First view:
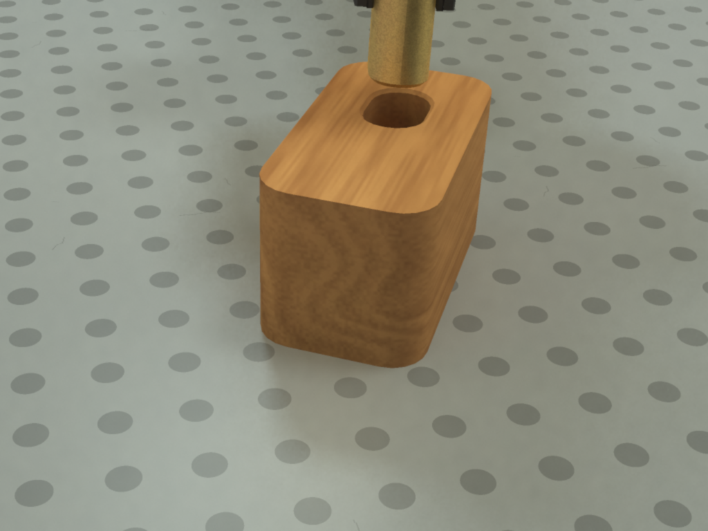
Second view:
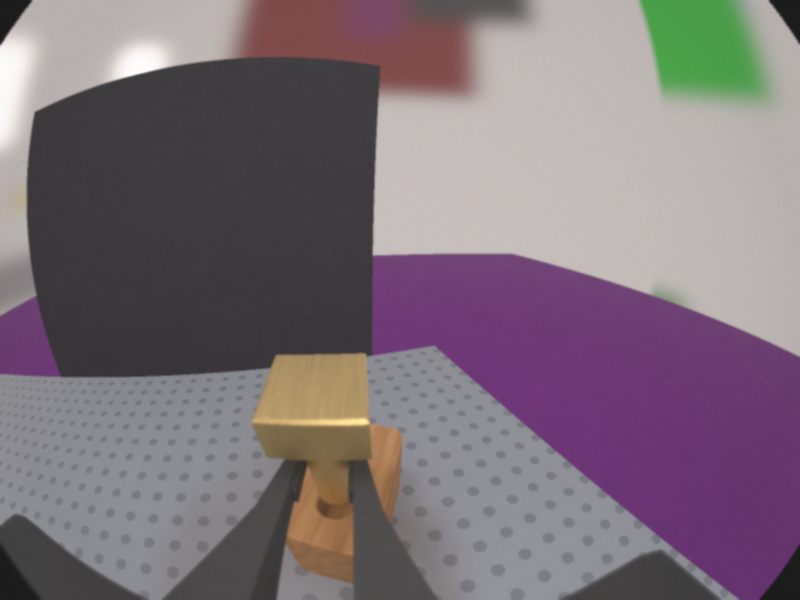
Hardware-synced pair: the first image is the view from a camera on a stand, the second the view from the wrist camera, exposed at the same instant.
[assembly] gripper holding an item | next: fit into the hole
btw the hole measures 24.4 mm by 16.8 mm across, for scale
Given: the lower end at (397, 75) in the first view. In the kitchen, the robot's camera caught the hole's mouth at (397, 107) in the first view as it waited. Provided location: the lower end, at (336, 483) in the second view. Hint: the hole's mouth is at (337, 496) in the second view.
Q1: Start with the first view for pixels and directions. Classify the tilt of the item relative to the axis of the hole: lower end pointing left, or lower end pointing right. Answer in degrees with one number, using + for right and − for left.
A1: -1
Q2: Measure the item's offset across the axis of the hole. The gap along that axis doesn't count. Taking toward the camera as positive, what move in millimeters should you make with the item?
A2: -1 mm
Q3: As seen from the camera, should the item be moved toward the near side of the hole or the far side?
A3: far
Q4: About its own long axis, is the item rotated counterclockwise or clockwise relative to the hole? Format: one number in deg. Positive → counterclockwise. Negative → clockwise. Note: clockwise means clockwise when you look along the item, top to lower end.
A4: 17
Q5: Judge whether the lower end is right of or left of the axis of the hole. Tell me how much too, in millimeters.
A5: 1 mm left
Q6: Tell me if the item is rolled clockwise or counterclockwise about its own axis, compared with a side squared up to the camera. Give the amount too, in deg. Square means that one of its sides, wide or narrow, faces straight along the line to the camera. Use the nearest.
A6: 5 degrees counterclockwise
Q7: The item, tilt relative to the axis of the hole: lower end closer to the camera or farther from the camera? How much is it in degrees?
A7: 6 degrees closer
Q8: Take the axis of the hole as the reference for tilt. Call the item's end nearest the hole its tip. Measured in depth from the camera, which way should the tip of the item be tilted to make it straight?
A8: Away from the camera
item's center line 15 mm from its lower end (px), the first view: (401, 20)
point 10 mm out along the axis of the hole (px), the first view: (399, 73)
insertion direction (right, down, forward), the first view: [-0.04, 0.84, 0.55]
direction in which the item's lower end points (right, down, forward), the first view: [-0.07, 0.89, 0.45]
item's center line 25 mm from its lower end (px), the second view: (328, 451)
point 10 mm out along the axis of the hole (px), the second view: (335, 484)
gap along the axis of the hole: 10 mm
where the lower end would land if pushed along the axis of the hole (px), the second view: (338, 494)
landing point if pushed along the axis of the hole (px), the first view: (394, 108)
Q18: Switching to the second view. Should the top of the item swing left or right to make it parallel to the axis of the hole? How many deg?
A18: 3 degrees right
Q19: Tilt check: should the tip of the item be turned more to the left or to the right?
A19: left
